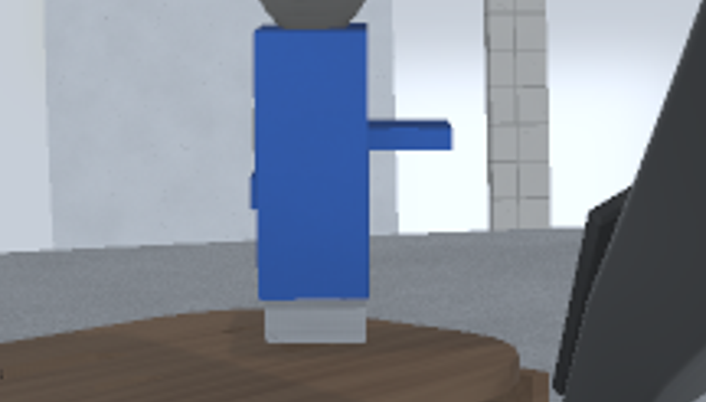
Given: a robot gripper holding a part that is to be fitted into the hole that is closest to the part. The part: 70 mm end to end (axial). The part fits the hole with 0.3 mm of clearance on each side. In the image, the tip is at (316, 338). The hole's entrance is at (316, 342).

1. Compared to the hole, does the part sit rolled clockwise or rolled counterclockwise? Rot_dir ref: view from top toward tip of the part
clockwise
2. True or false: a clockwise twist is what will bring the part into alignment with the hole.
False
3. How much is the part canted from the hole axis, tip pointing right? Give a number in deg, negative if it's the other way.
-1
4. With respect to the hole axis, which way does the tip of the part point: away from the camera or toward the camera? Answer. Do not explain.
away
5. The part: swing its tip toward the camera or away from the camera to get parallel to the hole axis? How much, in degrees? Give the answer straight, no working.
9° toward
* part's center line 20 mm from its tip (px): (314, 179)
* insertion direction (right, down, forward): [0.02, 0.99, 0.13]
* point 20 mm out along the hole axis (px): (310, 182)
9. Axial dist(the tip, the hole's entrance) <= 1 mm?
yes
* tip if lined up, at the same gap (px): (316, 338)
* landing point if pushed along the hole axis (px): (316, 342)
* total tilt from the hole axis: 9°
